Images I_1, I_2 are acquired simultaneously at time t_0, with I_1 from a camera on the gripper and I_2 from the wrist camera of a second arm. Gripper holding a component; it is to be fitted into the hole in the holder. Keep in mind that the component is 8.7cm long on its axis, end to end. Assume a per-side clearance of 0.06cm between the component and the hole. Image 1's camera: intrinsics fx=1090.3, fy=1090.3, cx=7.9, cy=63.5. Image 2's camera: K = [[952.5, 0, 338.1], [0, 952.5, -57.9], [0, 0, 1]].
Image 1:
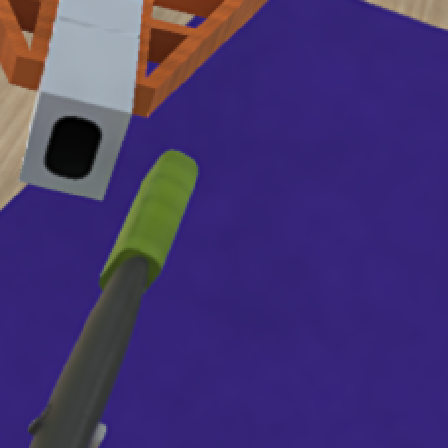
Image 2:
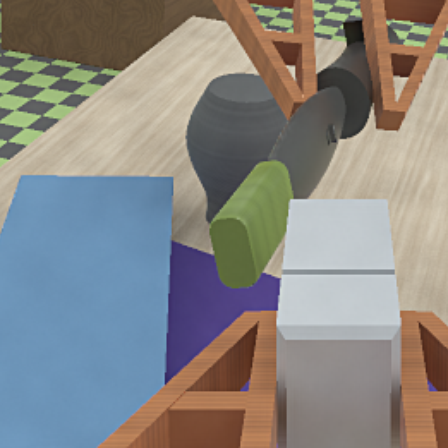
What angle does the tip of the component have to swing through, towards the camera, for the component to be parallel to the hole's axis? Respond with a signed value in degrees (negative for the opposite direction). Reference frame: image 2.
-1

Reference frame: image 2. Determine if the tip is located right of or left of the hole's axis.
Left

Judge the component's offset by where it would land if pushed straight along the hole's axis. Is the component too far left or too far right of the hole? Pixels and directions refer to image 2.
left

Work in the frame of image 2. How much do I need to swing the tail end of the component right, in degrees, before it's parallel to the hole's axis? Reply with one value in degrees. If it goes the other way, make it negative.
-13

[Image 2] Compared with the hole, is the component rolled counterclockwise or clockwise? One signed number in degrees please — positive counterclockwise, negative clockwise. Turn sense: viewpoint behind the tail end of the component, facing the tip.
-12

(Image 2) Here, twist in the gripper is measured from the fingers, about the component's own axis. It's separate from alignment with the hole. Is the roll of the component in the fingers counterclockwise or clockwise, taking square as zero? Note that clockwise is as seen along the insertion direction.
Clockwise
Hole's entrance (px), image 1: (72, 148)
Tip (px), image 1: (170, 177)
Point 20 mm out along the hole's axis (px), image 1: (51, 276)
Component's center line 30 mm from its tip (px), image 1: (88, 375)
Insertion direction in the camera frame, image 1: [0.16, -0.60, 0.78]
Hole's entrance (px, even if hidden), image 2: (338, 260)
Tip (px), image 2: (232, 253)
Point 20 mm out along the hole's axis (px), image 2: (338, 181)
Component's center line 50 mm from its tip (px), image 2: (333, 109)
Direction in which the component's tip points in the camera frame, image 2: [-0.22, 0.15, -0.96]
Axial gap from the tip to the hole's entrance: 1.2 mm
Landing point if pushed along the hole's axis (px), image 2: (231, 258)
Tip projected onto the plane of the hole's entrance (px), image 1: (170, 170)

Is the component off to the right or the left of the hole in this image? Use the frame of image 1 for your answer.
The right

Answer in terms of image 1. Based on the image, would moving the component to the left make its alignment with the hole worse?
No
